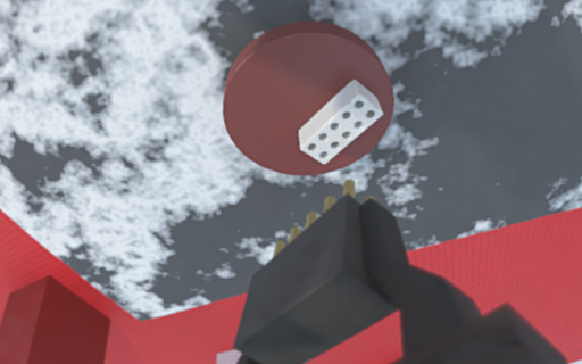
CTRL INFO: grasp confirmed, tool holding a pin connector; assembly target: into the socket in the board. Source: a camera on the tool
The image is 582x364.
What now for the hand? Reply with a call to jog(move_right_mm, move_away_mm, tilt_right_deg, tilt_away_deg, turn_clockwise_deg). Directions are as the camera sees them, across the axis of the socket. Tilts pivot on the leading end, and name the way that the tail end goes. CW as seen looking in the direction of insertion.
jog(13.2, 24.1, 9, 12, 2)
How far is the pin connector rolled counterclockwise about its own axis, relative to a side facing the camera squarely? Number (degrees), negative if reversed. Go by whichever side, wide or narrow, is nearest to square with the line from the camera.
-35.2
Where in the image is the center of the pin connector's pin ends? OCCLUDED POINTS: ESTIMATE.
(322, 223)
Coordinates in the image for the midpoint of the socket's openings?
(341, 131)
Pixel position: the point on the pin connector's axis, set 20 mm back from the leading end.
(316, 269)
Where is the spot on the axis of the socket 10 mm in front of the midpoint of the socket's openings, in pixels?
(344, 143)
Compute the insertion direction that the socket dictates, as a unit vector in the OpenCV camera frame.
[-0.11, -0.83, 0.55]
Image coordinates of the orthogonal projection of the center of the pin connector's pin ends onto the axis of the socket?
(371, 261)
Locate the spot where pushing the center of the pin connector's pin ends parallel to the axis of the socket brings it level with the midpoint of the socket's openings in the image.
(304, 94)
